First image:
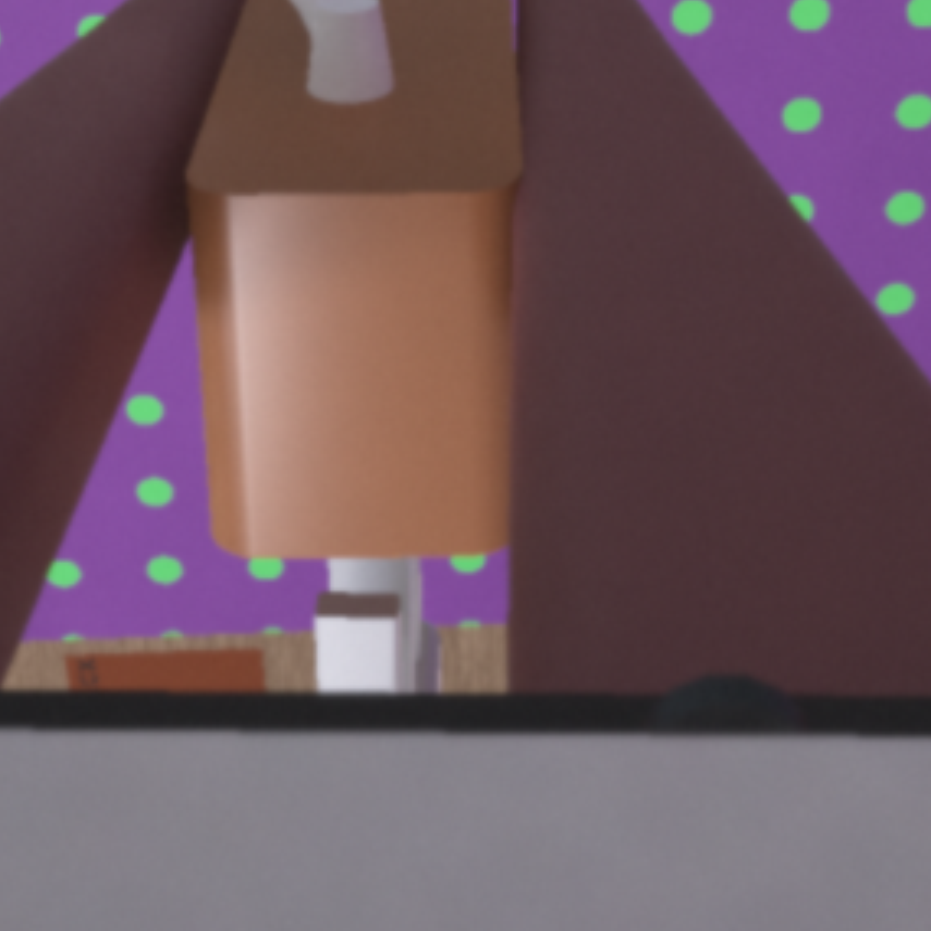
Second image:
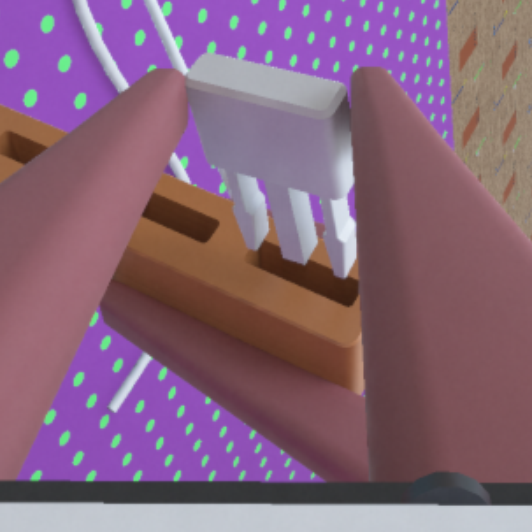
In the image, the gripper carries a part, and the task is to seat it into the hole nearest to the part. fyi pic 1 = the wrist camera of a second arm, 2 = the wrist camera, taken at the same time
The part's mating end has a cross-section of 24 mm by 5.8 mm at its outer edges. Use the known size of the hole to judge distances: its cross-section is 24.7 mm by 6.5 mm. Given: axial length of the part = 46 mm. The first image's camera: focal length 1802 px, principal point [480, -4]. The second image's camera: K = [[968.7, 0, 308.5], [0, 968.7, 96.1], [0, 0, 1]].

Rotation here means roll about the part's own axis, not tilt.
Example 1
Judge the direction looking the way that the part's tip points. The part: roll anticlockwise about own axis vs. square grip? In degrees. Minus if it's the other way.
-25
